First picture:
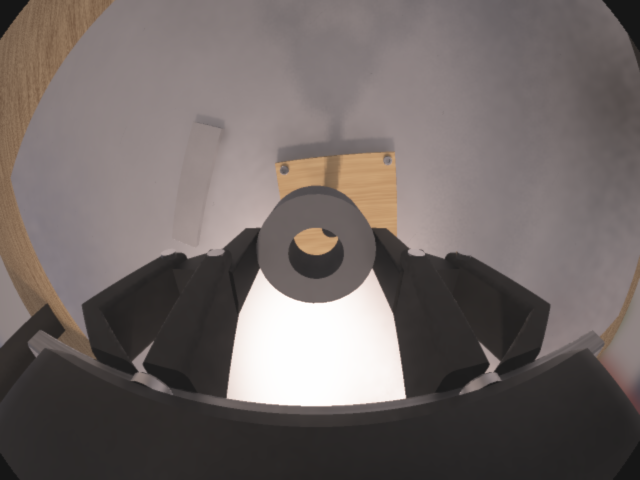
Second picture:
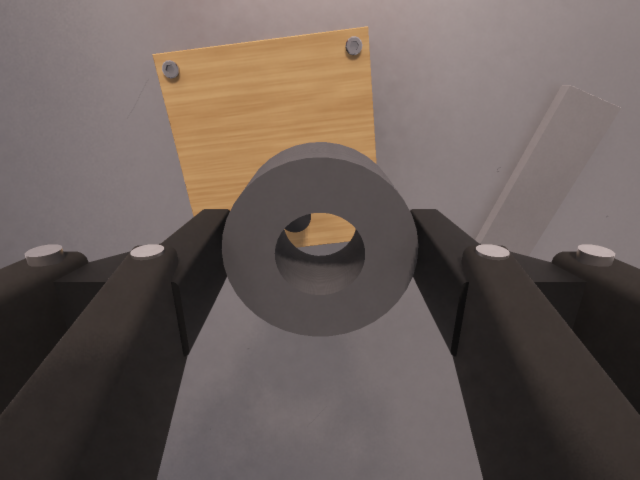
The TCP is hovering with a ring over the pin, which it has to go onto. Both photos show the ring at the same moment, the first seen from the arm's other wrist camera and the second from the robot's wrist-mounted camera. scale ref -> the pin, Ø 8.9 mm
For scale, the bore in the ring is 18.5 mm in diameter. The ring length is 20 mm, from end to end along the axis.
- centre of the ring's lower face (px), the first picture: (316, 234)
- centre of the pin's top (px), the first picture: (331, 228)
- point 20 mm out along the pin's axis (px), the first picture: (334, 246)
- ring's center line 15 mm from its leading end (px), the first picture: (316, 248)
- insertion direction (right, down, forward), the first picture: [0.02, -0.39, 0.92]
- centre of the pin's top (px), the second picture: (294, 217)
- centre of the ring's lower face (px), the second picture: (320, 222)
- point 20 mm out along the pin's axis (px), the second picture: (290, 245)
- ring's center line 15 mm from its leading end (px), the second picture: (320, 246)
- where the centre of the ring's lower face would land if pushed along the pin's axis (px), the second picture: (319, 214)
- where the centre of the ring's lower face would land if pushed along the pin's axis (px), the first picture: (316, 229)
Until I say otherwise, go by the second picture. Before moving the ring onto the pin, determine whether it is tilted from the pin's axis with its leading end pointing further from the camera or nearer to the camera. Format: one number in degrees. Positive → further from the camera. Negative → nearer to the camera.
-1
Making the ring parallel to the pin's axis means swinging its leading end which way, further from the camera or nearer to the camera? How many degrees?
further, 1 deg
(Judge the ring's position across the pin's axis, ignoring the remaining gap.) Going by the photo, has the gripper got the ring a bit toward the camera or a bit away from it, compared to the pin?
A bit toward the camera, 0.9 mm.
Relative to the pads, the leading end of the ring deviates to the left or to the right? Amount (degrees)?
0 deg
